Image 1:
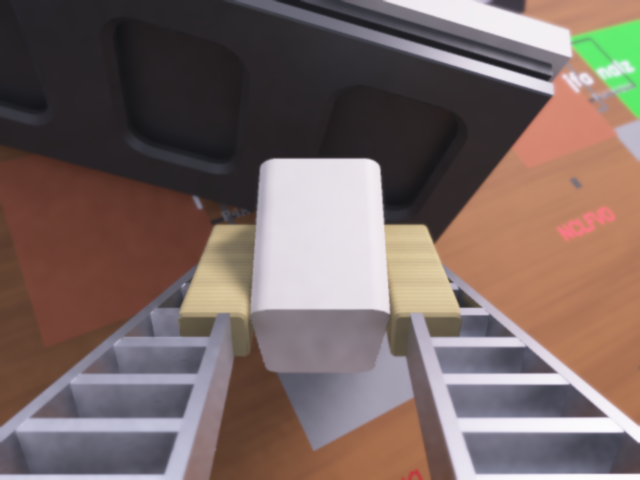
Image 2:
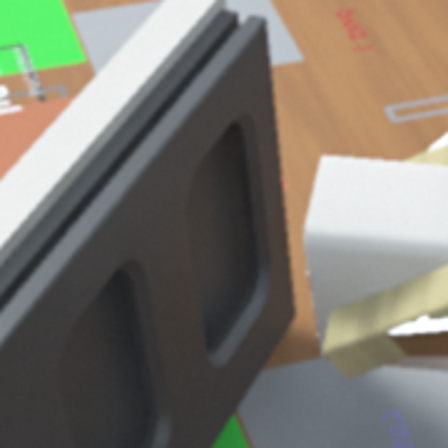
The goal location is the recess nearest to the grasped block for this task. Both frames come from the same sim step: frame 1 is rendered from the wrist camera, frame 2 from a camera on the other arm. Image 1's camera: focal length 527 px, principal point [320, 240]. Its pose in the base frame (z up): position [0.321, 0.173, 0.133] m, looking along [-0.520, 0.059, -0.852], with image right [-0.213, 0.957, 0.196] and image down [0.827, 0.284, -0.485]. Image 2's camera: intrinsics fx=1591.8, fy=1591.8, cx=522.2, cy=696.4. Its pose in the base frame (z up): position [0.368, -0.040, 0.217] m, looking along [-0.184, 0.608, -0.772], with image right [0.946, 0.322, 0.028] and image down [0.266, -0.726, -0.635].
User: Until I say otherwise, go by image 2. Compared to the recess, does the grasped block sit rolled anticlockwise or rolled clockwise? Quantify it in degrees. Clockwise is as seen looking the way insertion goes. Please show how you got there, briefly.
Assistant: Across its leading end, its midline runs from [313, 306] to [333, 218]
Matched to the recess, that would run from [312, 297] to [334, 227]
So it's rolled about 11° anticlockwise
Answer: anticlockwise, 11°

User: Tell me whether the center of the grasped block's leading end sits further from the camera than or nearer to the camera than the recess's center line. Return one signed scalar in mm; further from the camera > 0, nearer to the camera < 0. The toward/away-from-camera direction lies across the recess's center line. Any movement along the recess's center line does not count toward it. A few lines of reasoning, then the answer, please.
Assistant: Image 2: leading end at [323, 261], recess at [231, 242]
Image 1: leading end at [319, 210], recess at [377, 162]
Let g be the gap along the axis, d the offset away from image 2's camera, and s the offset downward in image 2
s ≈ -0.1 mm
In image 2 it looks 16.2 mm out along the axis: 0.92 g + 0.38 d = 16.2
In image 1 it looks -9.6 mm across the axis (right is positive): 0.66 d - 0.75 s = -9.6
Solving: g = 23.7 mm, d = -14.7 mm
Answer: -14.7

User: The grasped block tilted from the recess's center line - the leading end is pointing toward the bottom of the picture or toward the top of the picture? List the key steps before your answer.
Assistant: Leading end at [323, 261]
10 mm back along its center line: [379, 266]
If it were straight, that would be at [376, 272]
The difference has a component of 6.5 px toward the top of the picture
At about 5.82 px/mm, that's 6.5 / 5.82 = 1.1 mm
Its back end leans asin(1.1 / 10) = 6° that way, so its leading end points toward the bottom of the picture
Answer: down

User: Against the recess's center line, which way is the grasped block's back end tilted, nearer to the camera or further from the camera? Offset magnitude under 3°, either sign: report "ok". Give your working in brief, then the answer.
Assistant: If it were straight, the grasped block would be seen about 71° from end-on
It's seen about 79° from end-on
Its back end leans 79 - 71 = 8° further from the camera, so its leading end points nearer to the camera
Answer: further

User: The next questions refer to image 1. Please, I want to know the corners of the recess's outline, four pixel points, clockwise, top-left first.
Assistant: [339, 85], [468, 122], [404, 220], [306, 194]

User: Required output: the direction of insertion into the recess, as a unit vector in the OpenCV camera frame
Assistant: [0.18, -0.84, 0.52]

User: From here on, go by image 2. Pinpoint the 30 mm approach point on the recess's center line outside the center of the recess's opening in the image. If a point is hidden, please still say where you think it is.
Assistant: [381, 273]

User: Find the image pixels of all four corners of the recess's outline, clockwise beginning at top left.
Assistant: [249, 109], [269, 287], [214, 369], [187, 190]

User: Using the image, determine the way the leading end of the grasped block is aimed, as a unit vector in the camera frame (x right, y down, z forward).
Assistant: [-0.99, -0.10, 0.05]

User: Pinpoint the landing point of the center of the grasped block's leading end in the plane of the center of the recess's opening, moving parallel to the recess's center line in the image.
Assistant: [200, 235]

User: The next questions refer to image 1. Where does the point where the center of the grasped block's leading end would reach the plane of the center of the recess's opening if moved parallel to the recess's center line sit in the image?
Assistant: [339, 124]
